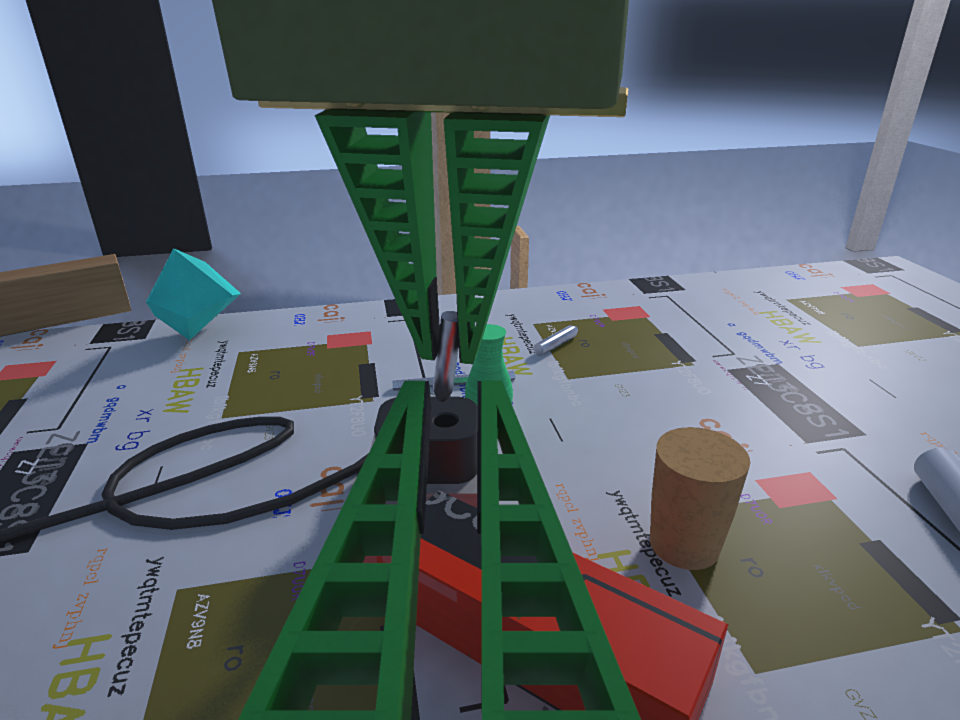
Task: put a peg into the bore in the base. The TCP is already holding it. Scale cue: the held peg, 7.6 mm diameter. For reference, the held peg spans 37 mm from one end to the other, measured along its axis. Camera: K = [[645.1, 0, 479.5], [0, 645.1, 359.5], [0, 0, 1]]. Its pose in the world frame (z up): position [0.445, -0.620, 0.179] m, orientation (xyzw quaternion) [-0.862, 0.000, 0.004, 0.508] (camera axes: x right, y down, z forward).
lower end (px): [441, 399]
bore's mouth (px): [445, 419]
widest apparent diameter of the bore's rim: 24 px
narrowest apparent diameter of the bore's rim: 13 px
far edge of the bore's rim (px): [445, 413]
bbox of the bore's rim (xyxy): [433, 413, 457, 426]
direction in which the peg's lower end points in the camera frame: [-0.13, 0.82, 0.55]
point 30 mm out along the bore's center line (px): [442, 350]
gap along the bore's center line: 8 mm
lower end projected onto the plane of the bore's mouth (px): [442, 416]
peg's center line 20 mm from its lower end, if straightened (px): [439, 352]
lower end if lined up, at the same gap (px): [444, 402]
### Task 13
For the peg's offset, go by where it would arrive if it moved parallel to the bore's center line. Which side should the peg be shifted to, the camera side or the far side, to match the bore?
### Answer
The camera side, 2 mm.
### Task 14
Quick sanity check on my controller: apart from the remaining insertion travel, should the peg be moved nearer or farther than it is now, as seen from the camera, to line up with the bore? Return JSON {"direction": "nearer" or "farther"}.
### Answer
{"direction": "nearer"}
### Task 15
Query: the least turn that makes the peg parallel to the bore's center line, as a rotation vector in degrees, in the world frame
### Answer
[-5, -8, 0]
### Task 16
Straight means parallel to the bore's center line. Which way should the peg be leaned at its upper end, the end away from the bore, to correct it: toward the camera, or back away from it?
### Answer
Back away from it
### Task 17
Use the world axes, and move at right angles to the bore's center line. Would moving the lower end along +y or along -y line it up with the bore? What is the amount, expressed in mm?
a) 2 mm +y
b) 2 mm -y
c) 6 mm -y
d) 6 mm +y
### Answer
b
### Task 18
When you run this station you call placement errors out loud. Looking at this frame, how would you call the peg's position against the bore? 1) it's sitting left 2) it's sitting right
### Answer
1
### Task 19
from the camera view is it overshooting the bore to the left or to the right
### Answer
to the left
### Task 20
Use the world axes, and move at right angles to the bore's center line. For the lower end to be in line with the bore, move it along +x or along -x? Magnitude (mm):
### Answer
1 mm +x
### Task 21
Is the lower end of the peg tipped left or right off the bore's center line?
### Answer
left
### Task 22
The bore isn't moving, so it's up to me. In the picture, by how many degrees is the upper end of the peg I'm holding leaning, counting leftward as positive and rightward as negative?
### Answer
-8°
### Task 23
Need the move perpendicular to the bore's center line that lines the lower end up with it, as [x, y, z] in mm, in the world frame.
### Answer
[1.3, -1.9, 0.0]
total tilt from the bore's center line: 9 degrees
